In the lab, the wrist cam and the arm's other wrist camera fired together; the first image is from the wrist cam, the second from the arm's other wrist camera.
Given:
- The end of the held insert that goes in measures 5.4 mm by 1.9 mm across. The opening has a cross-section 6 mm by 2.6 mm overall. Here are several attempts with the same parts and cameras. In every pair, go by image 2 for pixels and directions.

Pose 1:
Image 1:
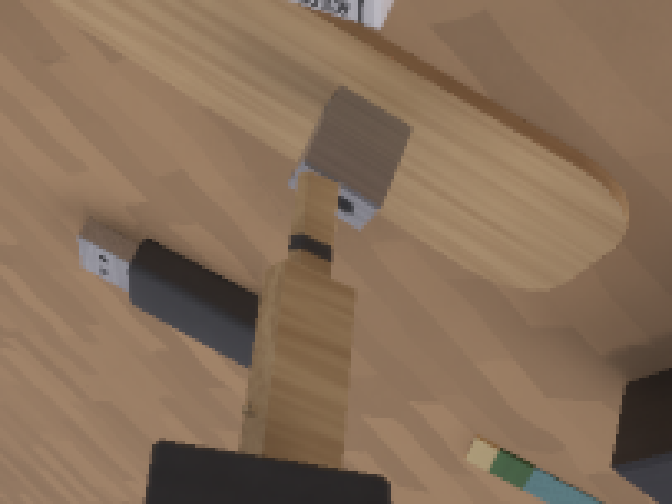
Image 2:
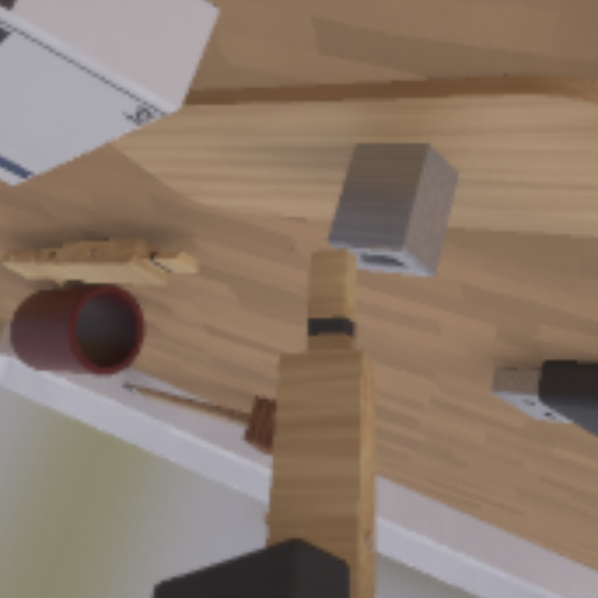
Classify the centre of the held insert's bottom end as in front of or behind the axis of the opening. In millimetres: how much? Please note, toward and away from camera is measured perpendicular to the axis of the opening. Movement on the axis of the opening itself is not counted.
in front, 2.3 mm
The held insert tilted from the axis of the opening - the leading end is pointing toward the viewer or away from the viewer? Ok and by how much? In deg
away, 10°
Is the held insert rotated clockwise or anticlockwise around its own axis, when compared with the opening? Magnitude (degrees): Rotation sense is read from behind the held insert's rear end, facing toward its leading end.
clockwise, 15°
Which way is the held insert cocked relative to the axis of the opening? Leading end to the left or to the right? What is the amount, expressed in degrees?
left, 13°

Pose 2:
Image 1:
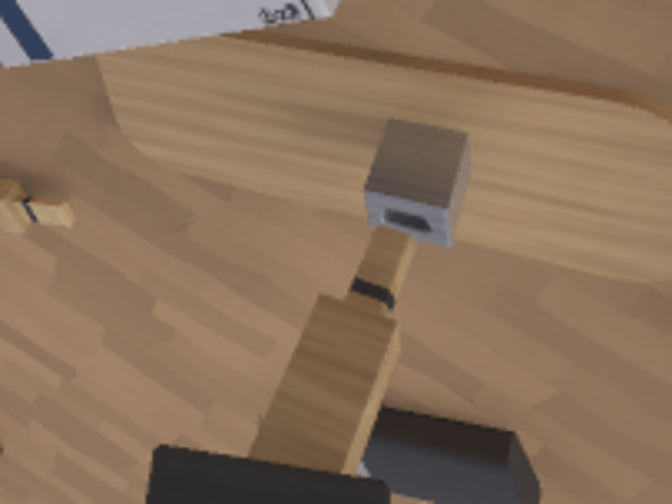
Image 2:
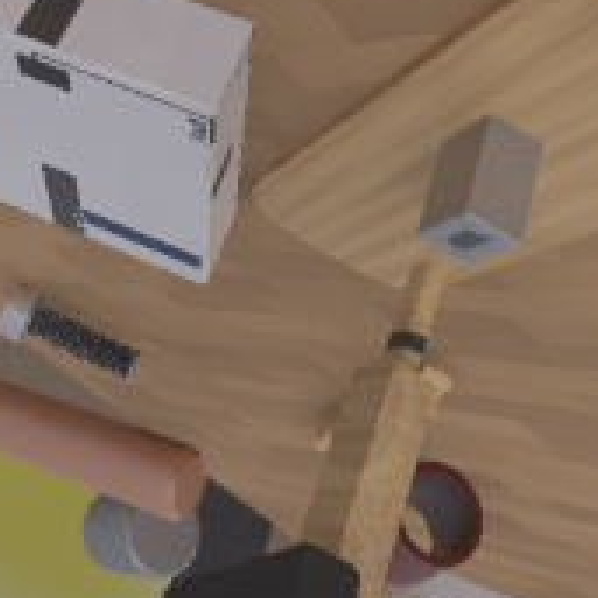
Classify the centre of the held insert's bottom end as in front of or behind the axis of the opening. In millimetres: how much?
in front, 1.7 mm
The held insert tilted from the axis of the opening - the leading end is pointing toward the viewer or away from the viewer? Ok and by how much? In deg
toward, 3°
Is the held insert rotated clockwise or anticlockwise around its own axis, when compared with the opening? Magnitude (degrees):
clockwise, 1°
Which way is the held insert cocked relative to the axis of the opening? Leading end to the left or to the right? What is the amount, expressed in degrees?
right, 2°

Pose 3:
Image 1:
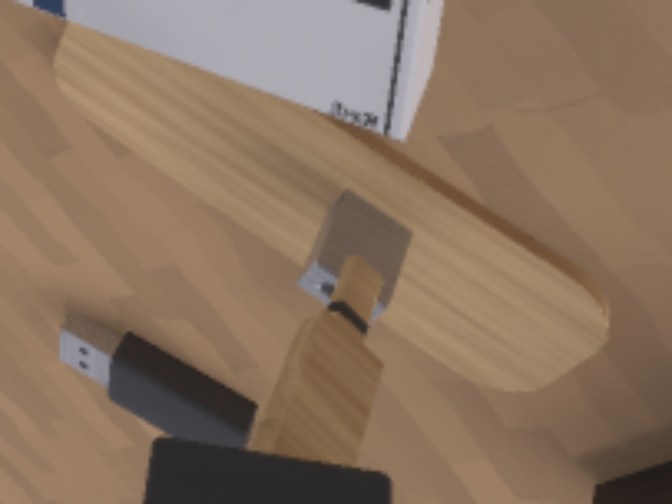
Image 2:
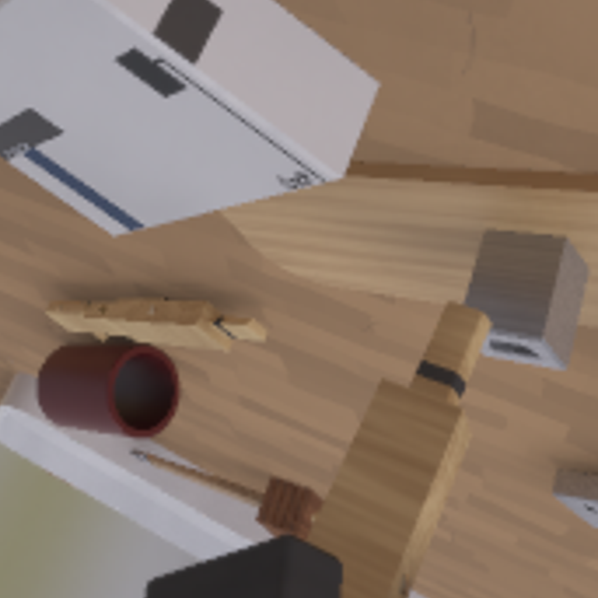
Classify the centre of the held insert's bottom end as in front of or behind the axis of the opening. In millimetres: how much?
in front, 8.3 mm
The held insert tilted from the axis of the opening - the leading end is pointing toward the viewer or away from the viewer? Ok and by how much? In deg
away, 8°
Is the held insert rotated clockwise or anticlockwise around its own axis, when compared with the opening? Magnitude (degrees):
clockwise, 13°
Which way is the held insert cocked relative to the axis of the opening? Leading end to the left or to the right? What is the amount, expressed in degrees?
right, 6°

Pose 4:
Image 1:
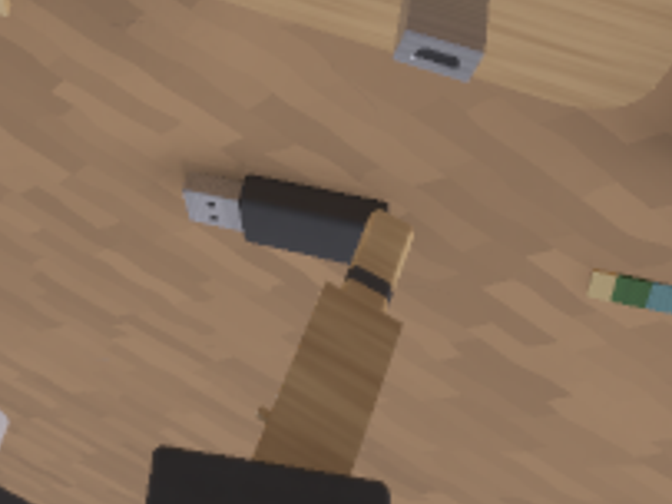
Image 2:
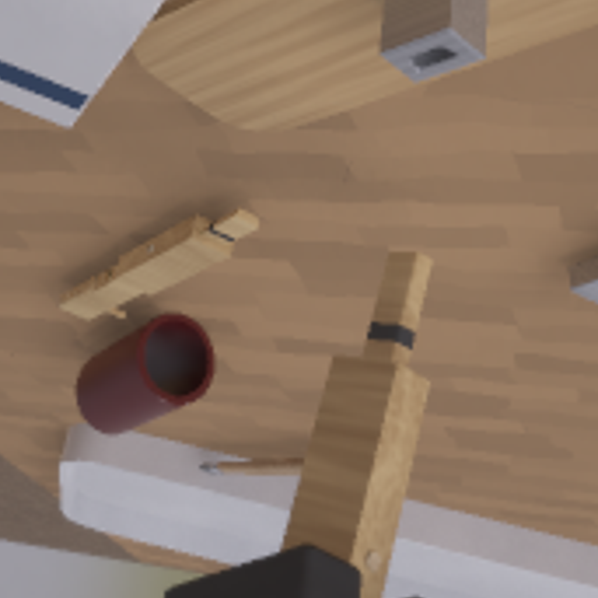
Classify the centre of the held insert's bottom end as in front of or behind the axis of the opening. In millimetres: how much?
behind, 2.5 mm
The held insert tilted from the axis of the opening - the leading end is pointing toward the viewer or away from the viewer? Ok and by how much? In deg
toward, 6°
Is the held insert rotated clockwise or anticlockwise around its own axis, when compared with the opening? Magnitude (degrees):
anticlockwise, 1°
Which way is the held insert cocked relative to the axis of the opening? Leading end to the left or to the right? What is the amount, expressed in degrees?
right, 10°

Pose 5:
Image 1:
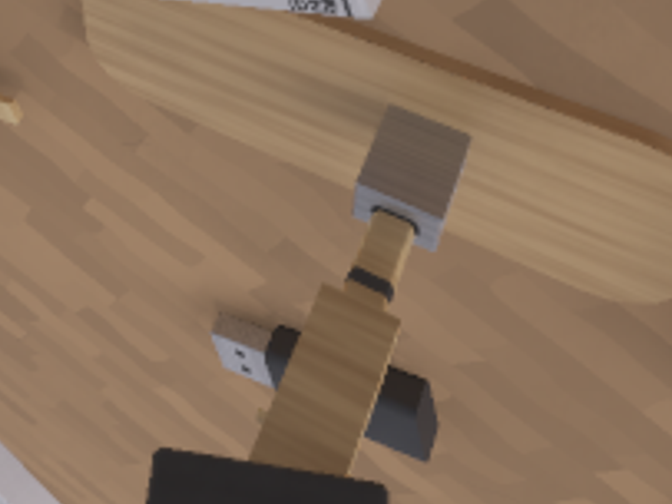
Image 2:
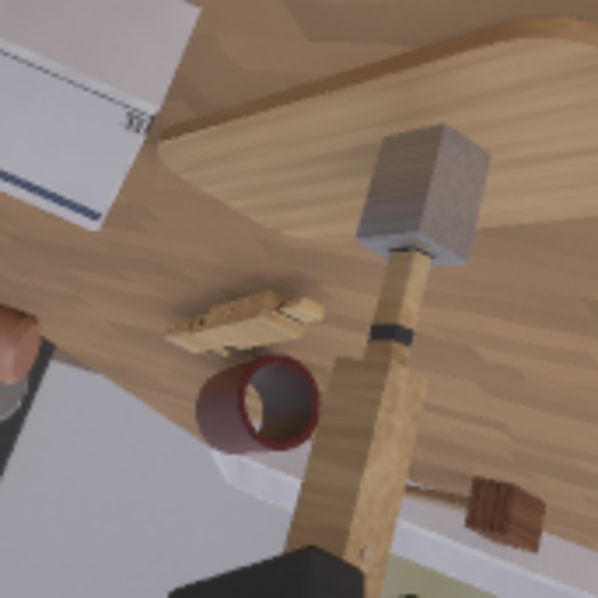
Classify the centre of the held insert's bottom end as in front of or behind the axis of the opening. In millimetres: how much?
0.0 mm
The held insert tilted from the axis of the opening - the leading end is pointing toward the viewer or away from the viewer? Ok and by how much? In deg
0°
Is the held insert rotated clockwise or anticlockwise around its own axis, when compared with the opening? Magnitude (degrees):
0°
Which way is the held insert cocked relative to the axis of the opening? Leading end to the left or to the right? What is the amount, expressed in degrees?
0°
